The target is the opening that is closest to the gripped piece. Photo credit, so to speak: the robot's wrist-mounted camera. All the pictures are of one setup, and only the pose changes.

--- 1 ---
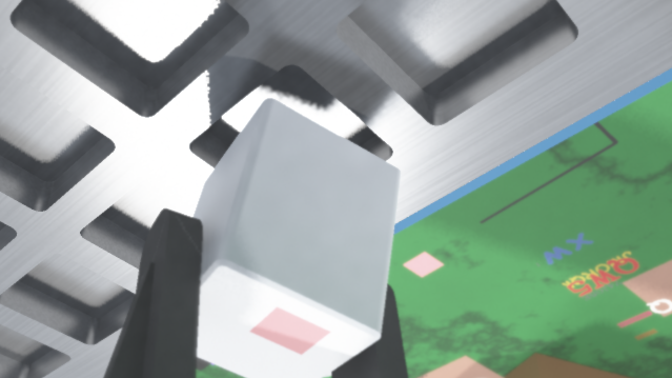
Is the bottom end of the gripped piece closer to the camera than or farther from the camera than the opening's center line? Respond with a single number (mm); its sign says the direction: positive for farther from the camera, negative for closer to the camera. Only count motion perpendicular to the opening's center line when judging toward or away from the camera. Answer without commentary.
-1.3
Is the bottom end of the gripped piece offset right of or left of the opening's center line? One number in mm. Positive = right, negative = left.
1.3
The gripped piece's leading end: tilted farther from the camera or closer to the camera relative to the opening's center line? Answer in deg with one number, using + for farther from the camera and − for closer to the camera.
-1
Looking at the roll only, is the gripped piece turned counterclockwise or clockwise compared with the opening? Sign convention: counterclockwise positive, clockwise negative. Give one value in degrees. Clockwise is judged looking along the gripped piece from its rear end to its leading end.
16

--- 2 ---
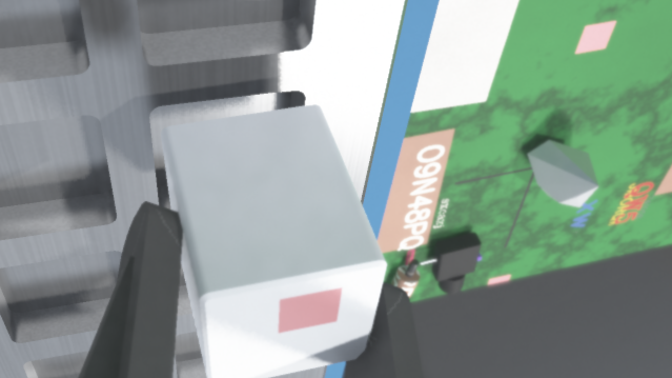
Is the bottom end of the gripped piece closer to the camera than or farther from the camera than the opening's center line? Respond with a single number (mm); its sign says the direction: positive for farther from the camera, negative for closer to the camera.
-4.7
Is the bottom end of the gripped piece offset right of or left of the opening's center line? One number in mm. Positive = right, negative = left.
1.3
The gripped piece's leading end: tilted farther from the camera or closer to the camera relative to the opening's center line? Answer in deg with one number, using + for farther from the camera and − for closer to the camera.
0
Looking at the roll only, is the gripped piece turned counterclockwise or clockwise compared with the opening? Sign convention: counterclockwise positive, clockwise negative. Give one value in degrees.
2

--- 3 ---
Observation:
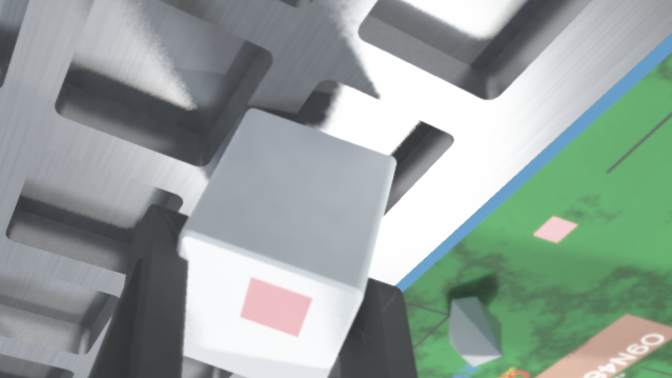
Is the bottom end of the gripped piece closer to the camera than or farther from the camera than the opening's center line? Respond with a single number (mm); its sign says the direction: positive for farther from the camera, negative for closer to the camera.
0.9
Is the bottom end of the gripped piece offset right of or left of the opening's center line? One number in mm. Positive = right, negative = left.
-6.5
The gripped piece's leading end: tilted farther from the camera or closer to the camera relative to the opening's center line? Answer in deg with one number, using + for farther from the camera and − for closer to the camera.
11
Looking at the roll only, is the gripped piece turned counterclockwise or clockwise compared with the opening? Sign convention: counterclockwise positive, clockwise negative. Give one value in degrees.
17

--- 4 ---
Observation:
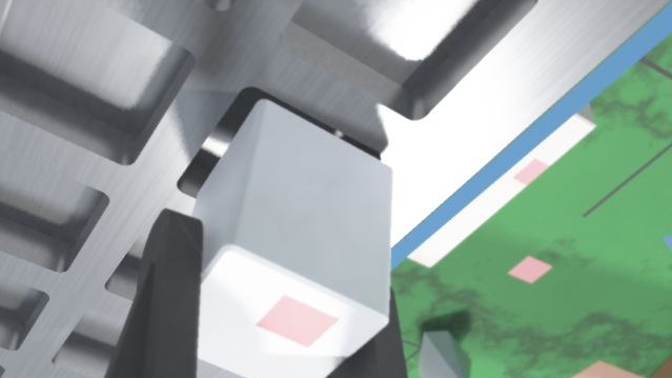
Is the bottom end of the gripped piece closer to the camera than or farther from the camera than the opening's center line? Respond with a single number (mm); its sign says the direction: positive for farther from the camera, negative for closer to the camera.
0.2
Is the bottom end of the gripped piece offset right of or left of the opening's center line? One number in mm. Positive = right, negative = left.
2.3
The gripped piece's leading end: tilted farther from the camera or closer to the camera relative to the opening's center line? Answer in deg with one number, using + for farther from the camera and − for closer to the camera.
2
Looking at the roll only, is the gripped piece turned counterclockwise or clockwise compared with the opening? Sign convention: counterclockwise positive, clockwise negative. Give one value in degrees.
3
